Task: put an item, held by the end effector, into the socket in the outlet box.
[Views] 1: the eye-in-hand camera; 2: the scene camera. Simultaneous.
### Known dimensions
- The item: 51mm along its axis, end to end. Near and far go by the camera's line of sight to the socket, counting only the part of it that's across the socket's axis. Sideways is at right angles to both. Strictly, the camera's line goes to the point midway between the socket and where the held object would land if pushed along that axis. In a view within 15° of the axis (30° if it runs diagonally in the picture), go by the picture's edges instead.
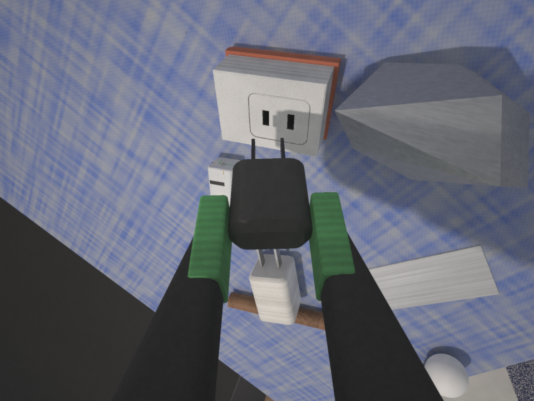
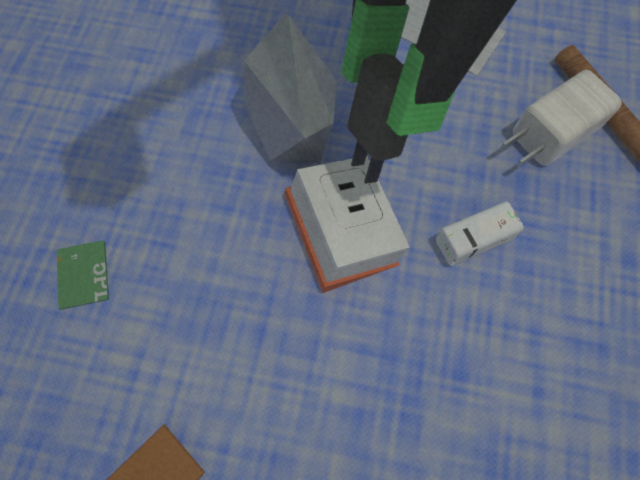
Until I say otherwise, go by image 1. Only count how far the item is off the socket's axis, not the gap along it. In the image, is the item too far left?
No

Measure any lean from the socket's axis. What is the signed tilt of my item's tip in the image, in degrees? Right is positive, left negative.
-18.7°

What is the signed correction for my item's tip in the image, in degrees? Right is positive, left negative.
18.7°
